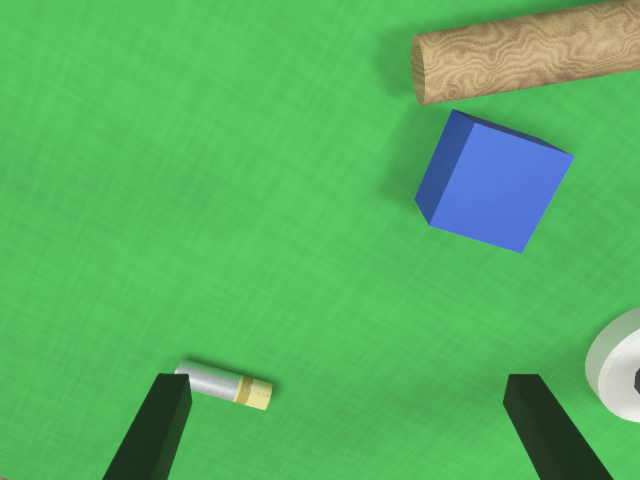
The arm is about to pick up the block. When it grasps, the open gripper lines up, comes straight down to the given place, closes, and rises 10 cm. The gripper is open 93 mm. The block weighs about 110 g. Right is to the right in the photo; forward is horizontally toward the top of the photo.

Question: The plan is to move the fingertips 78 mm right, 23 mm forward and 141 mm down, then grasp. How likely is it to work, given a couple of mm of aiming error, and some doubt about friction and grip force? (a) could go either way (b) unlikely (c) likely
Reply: c
